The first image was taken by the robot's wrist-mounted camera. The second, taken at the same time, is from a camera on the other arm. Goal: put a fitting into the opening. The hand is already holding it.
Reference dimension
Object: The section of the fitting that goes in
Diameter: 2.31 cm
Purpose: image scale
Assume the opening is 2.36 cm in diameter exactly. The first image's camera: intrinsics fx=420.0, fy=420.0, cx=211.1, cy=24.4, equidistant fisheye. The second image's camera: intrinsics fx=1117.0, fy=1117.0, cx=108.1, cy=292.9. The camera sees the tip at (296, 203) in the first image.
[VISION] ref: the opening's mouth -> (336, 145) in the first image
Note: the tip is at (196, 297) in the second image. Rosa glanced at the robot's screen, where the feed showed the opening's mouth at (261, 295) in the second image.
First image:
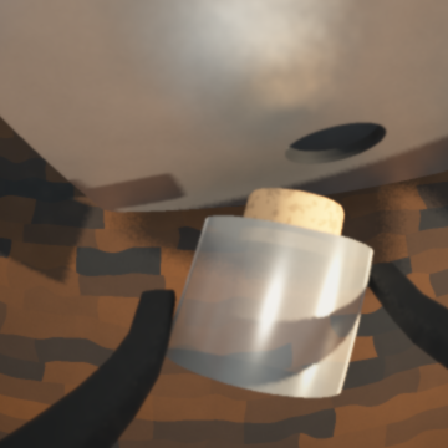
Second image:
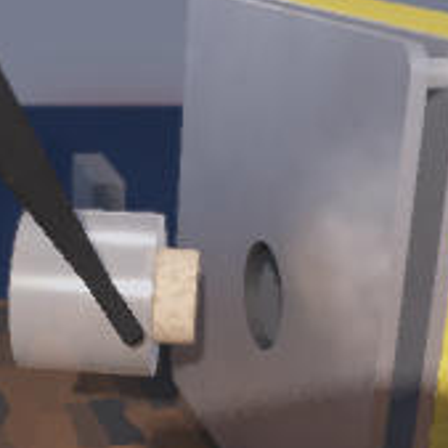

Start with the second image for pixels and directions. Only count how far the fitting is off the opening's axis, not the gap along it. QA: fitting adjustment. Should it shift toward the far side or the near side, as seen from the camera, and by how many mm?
Near side, 12 mm
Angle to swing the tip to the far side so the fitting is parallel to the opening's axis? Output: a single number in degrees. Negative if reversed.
19
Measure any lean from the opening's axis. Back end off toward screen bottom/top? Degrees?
Toward screen top, 6°
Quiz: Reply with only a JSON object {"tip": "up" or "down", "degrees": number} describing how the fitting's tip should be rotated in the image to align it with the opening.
{"tip": "up", "degrees": 6}
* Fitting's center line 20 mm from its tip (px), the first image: (277, 284)
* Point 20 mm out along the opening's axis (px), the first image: (351, 224)
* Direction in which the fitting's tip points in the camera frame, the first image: [0.28, -0.77, 0.57]
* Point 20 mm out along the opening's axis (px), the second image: (179, 299)
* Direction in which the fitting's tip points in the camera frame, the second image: [0.99, 0.06, -0.12]
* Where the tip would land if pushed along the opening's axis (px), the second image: (244, 295)
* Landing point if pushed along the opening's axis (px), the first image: (289, 156)
